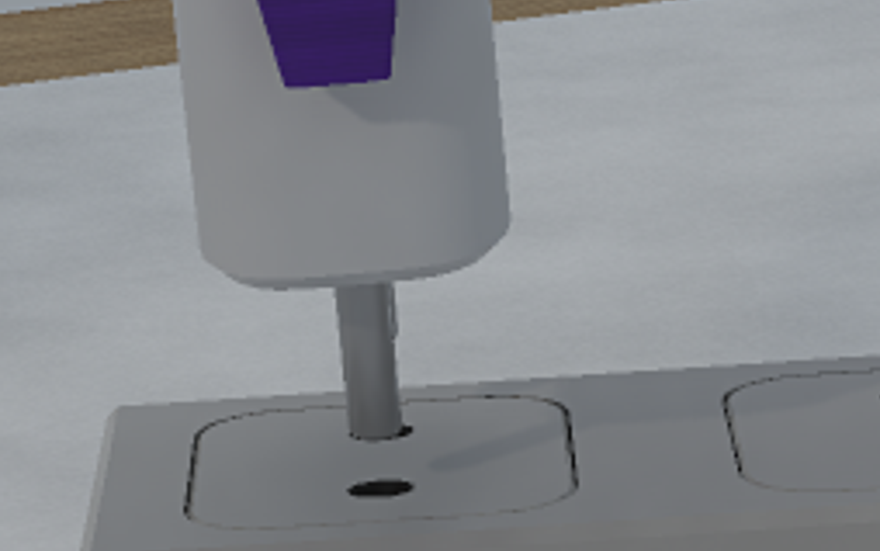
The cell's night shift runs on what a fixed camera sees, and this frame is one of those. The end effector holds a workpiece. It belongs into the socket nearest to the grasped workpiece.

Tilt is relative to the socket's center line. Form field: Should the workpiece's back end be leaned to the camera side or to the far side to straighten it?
The back end should be leaned 10° to the far side.
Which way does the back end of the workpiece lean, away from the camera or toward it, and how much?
Toward the camera, 10 degrees.
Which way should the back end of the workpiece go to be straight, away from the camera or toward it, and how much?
Away from the camera, 10 degrees.
